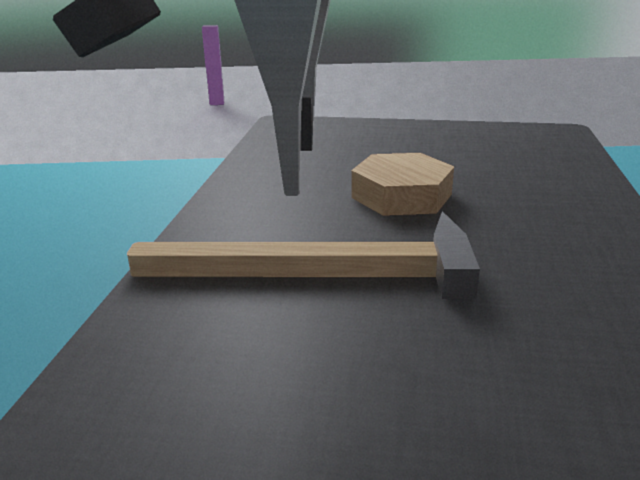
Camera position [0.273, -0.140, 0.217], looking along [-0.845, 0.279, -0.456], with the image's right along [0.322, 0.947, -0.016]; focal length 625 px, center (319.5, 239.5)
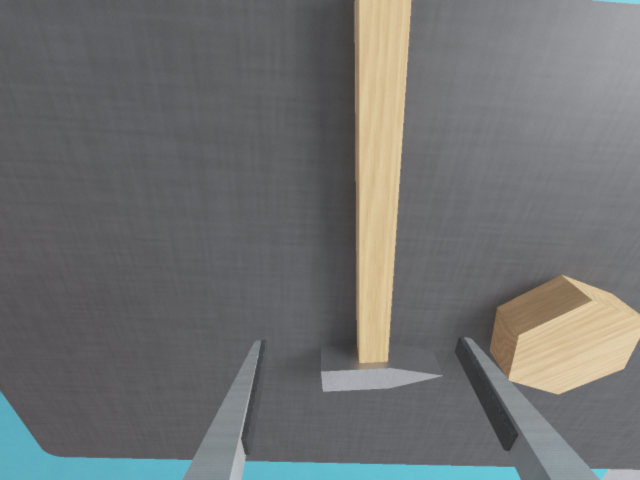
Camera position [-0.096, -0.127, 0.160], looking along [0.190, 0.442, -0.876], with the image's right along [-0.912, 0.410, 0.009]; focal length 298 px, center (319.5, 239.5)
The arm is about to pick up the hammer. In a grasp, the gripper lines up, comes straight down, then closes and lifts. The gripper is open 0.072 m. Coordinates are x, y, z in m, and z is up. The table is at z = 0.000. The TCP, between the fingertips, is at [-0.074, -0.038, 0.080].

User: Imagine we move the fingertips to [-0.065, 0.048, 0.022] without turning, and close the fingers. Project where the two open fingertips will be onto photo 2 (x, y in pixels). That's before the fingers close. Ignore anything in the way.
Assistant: [328, 363] and [433, 361]

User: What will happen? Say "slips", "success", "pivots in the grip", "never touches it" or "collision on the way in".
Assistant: never touches it

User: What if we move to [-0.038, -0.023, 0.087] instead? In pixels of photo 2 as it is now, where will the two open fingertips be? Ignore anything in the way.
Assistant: [203, 409] and [380, 406]

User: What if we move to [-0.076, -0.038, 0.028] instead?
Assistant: [284, 268] and [419, 266]

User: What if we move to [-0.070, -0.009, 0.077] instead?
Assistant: [292, 387] and [458, 385]

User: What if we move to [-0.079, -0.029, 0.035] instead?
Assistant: [296, 285] and [434, 283]
